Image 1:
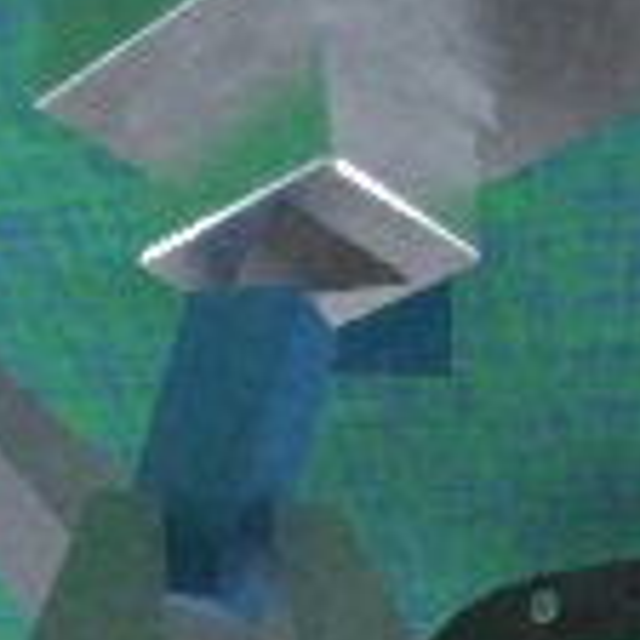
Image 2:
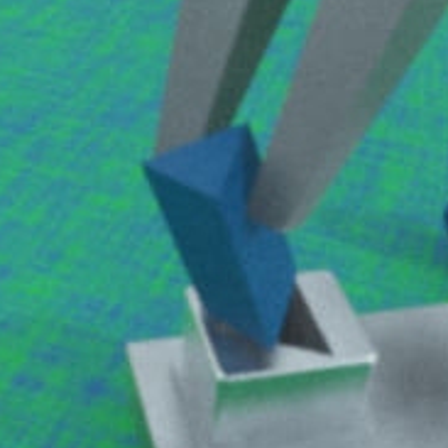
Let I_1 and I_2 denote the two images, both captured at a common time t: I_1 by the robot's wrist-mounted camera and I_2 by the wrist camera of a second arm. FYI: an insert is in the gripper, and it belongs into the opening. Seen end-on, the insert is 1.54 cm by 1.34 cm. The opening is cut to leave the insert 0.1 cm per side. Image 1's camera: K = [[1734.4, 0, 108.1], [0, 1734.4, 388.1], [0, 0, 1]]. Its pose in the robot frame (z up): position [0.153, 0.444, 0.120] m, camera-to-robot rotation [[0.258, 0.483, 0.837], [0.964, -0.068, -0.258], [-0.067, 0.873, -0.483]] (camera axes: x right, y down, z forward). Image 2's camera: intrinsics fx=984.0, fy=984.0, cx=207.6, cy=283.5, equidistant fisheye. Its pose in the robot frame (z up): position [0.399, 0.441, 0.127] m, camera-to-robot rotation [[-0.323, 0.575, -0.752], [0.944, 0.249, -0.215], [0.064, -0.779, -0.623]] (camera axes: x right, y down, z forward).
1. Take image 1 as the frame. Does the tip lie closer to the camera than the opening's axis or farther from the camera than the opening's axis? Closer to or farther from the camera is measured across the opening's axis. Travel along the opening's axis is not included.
farther

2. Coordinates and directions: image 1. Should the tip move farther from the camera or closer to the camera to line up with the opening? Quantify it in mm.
closer, 3.0 mm

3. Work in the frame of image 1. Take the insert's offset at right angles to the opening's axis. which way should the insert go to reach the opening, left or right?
right

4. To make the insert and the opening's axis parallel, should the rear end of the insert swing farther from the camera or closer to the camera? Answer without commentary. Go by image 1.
closer

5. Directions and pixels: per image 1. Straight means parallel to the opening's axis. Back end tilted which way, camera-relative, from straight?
Away from the camera.

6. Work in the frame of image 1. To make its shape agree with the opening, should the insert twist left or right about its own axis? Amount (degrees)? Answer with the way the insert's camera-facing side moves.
left, 32°

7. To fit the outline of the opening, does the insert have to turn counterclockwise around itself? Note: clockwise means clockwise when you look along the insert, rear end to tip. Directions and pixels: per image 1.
yes
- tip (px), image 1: (278, 305)
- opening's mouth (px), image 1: (306, 262)
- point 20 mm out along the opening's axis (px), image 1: (304, 455)
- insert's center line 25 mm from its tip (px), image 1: (203, 560)
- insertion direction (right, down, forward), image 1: [0.07, -0.87, 0.48]
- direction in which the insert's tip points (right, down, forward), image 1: [0.29, -0.93, 0.21]
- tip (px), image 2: (257, 310)
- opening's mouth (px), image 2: (280, 319)
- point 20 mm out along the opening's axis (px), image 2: (295, 210)
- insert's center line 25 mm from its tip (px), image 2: (210, 183)
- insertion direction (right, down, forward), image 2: [-0.06, 0.78, 0.62]
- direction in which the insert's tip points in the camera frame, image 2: [0.28, 0.68, 0.67]
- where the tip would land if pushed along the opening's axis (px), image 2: (255, 324)
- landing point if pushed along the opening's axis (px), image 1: (279, 280)
